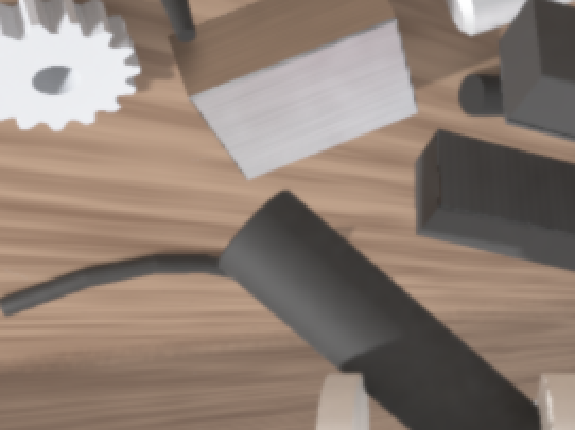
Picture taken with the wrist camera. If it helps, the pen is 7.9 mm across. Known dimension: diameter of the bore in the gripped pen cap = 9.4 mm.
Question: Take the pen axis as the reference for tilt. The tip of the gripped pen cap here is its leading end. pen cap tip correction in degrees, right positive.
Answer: 30
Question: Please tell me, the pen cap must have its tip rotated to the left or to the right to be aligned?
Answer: To the right.
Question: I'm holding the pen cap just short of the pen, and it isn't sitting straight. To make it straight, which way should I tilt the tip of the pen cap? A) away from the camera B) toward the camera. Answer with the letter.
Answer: A
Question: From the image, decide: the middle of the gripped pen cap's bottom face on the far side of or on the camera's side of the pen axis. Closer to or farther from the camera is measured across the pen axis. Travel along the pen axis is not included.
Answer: far side
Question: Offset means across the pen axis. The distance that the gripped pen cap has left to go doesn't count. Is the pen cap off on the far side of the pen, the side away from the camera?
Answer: Yes
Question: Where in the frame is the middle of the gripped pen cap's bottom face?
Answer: (252, 226)
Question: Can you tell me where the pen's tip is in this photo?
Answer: (187, 36)
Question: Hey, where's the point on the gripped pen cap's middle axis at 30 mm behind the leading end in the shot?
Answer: (446, 394)
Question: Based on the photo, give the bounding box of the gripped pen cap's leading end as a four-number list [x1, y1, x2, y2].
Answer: [216, 187, 287, 266]
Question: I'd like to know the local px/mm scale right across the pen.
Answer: 8.3
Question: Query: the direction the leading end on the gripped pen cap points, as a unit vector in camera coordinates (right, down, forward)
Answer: [-0.75, -0.66, -0.05]
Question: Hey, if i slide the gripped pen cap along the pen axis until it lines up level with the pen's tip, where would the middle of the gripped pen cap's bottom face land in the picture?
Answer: (192, 51)
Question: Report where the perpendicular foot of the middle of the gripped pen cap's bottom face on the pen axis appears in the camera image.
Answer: (248, 214)
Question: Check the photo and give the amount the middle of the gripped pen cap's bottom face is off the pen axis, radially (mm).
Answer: 3 mm
